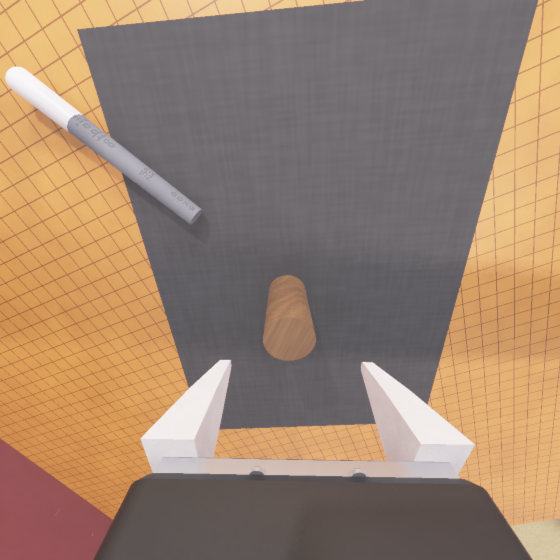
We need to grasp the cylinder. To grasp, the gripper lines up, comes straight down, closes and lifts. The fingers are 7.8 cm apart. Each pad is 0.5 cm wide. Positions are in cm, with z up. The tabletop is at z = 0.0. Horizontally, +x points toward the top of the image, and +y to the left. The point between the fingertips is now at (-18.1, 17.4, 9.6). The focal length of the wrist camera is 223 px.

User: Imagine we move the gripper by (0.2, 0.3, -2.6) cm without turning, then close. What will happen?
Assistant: It's held firmly, and lifts cleanly.

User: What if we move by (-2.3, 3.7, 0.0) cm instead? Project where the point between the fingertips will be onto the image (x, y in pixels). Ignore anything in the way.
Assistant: (237, 391)

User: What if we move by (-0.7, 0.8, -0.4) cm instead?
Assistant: (281, 367)

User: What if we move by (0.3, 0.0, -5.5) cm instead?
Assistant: (292, 311)

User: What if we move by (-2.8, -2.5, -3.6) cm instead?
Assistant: (323, 357)

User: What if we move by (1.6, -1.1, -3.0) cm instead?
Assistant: (310, 314)

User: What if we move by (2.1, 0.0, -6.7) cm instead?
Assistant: (292, 285)

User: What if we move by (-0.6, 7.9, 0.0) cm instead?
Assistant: (167, 371)

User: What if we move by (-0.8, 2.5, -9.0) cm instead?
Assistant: (265, 302)
